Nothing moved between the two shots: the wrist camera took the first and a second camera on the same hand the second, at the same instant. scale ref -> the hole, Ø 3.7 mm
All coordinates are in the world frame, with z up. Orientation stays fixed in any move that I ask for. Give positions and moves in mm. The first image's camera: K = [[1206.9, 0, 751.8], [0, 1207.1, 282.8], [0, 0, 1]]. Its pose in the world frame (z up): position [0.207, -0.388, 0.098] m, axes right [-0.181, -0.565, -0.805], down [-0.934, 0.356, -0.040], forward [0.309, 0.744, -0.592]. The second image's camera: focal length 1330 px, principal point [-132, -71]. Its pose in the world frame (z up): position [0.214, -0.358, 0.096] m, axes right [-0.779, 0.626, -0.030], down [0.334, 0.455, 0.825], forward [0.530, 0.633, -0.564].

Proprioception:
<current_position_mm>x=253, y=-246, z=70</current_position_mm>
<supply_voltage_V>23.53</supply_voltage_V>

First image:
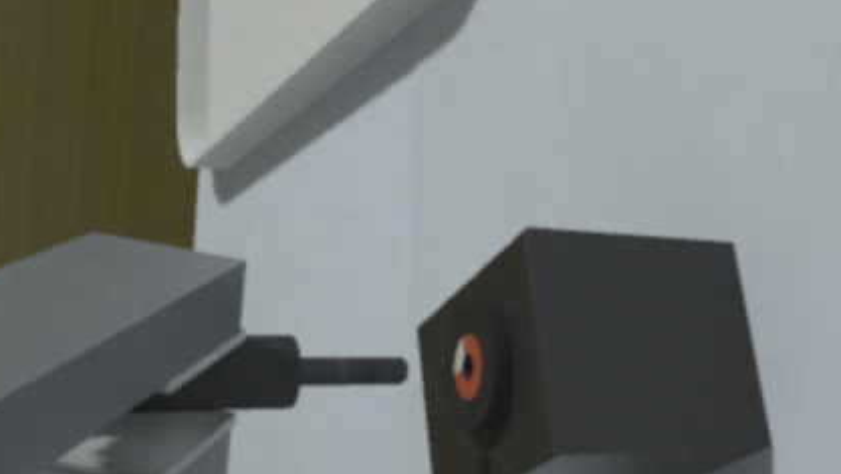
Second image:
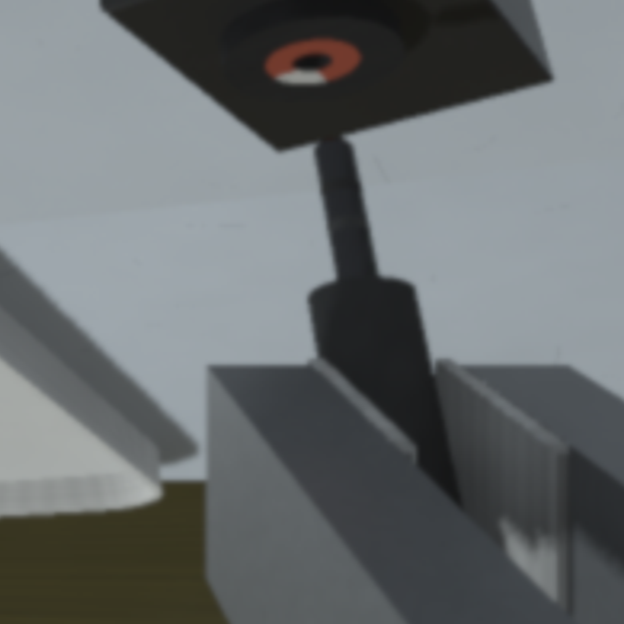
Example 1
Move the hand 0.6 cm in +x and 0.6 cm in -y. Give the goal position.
x=259, y=-252, z=70

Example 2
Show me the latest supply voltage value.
23.53 V

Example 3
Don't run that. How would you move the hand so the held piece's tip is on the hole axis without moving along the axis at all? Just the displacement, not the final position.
x=0, y=0, z=0
